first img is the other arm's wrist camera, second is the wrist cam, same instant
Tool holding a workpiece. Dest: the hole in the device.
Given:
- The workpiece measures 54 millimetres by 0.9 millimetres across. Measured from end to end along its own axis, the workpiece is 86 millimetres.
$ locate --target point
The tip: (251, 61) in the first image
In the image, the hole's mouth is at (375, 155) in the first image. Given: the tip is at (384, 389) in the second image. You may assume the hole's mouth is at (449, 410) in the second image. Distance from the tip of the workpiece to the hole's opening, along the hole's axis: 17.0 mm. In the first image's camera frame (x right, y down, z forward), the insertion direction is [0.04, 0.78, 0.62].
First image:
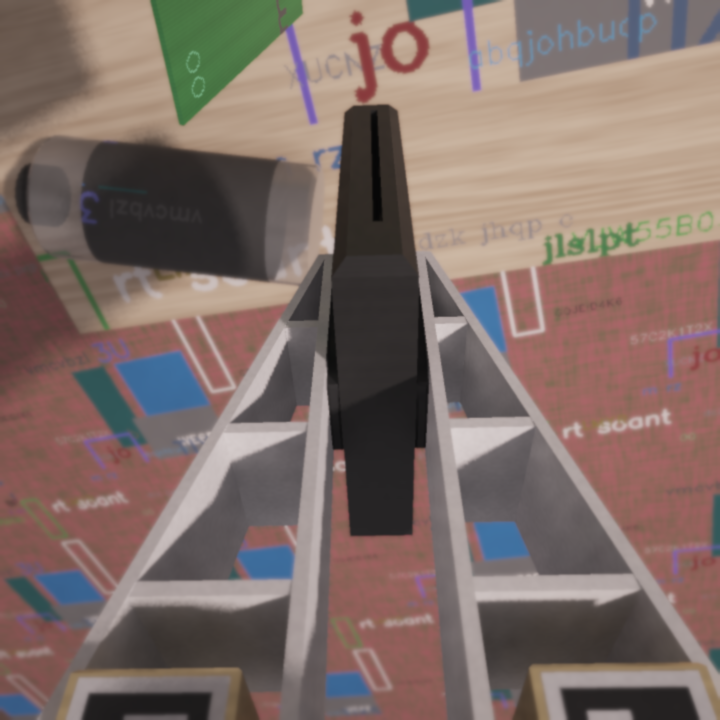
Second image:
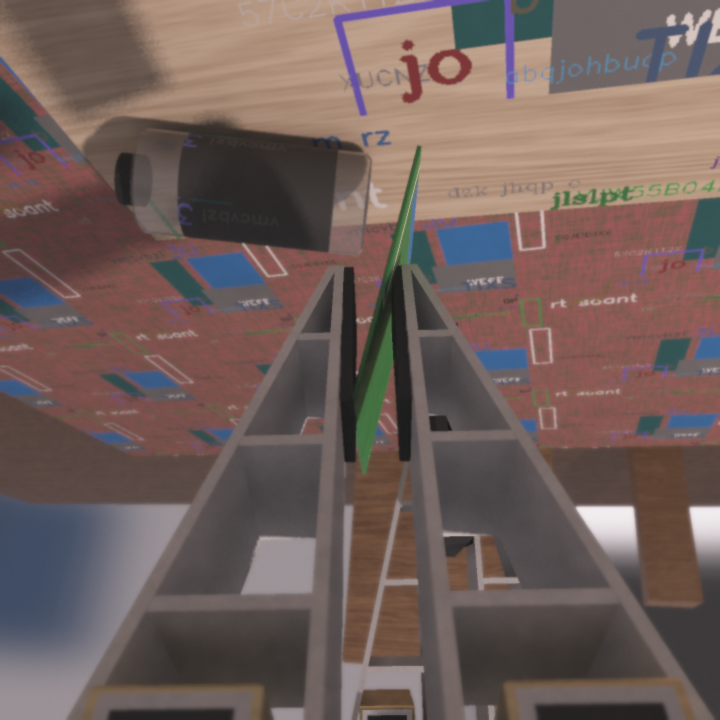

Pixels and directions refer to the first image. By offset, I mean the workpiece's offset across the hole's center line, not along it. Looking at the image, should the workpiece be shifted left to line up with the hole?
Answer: No

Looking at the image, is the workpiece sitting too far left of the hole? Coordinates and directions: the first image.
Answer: Yes

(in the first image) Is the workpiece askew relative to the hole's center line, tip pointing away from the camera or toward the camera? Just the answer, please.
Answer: away

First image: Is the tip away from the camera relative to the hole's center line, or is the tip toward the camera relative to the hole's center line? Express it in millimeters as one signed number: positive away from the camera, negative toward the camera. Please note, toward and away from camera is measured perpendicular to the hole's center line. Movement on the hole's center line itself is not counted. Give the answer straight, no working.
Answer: +3.5

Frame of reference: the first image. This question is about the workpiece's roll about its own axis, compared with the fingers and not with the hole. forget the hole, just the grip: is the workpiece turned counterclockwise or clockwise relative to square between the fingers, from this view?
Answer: clockwise

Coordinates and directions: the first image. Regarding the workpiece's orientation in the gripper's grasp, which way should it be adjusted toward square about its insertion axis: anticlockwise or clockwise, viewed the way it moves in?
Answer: Anticlockwise

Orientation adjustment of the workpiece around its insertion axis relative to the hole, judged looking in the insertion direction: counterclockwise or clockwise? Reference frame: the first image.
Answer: counterclockwise

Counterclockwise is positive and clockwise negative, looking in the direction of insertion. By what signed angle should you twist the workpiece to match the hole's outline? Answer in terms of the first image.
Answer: +15°
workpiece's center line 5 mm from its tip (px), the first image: (247, 30)
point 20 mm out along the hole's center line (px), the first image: (373, 40)
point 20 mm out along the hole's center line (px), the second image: (455, 389)
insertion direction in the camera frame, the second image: [0.03, 0.39, 0.92]
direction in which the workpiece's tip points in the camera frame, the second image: [0.03, 0.31, 0.95]
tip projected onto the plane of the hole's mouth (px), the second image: (384, 407)
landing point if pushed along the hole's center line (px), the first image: (263, 156)

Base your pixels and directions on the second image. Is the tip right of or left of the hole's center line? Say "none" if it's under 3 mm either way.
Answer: left
